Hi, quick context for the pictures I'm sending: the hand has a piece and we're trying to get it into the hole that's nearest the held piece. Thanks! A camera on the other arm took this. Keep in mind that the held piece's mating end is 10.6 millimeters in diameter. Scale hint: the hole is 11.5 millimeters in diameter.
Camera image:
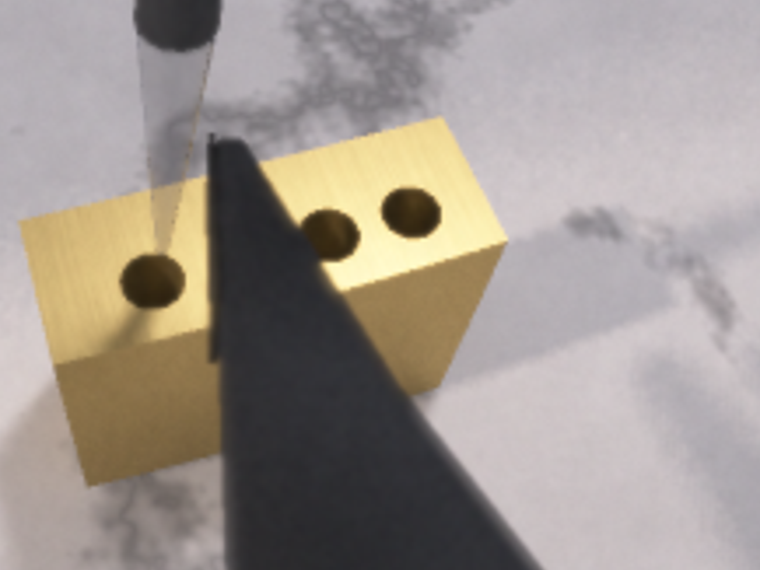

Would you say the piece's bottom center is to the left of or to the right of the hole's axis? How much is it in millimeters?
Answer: right, 1.9 mm

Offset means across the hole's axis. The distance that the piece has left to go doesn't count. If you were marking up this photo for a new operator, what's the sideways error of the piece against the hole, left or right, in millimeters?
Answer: Right, 1.9 mm

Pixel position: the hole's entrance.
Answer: (152, 281)

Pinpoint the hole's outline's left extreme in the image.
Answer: (119, 282)

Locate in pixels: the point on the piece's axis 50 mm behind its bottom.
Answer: (175, 45)

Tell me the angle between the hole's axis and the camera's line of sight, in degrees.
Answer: 29°

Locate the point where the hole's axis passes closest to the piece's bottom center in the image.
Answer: (151, 255)

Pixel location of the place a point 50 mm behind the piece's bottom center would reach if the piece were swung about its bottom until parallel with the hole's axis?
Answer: (152, 51)

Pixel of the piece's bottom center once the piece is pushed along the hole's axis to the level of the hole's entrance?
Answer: (163, 276)
